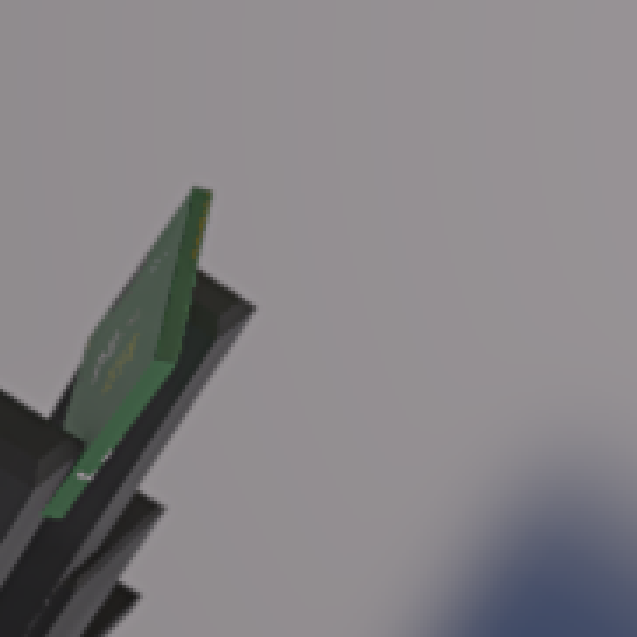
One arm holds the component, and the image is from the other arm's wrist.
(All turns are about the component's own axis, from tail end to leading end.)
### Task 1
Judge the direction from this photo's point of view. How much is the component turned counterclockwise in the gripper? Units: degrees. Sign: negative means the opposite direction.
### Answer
31
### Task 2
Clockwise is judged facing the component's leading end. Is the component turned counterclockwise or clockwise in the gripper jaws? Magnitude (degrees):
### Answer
Counterclockwise, 31 deg
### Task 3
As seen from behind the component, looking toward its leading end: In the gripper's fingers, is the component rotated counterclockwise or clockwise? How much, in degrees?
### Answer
Clockwise, 31 deg
